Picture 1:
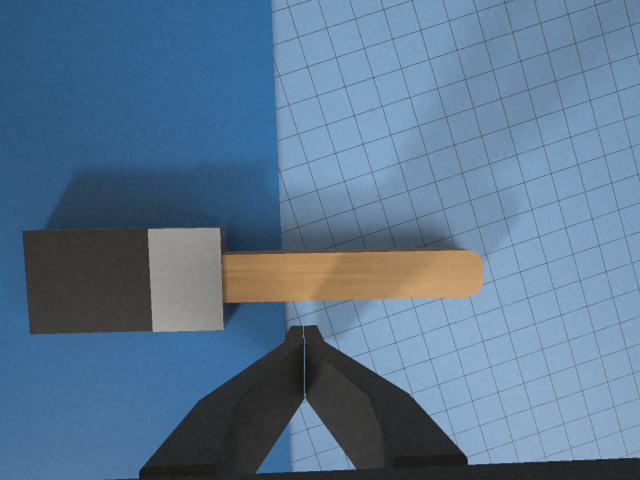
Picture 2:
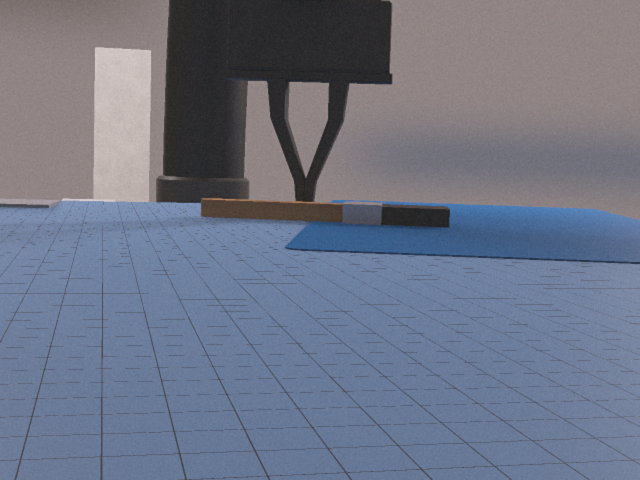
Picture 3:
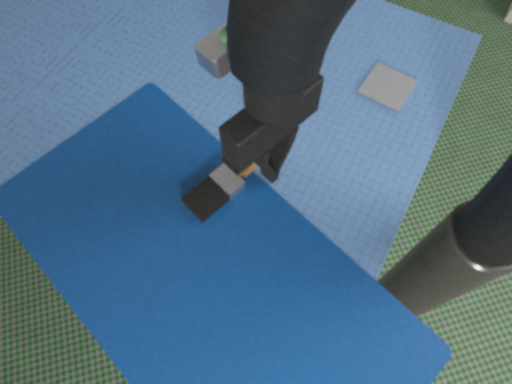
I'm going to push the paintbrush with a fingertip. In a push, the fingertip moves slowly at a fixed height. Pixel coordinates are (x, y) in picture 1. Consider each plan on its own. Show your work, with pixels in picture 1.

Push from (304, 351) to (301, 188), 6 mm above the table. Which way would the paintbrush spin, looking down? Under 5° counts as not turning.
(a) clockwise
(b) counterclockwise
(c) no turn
Center of mass: (226, 276)
Looking along the push, its line passes 30 mm right of the center of mass.
Pushing on the right turns it counterclockwise.
Answer: b

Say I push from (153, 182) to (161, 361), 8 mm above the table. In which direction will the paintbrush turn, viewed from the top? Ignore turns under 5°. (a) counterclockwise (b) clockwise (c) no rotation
Center of mass: (226, 276)
Looking along the push, its line passes 26 mm right of the center of mass.
Pushing on the right turns it counterclockwise.
Answer: a

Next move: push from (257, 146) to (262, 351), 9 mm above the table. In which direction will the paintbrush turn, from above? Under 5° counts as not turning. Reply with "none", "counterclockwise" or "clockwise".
Center of mass: (226, 276)
Looking along the push, its line passes 13 mm left of the center of mass.
Pushing on the left turns it clockwise.
Answer: clockwise
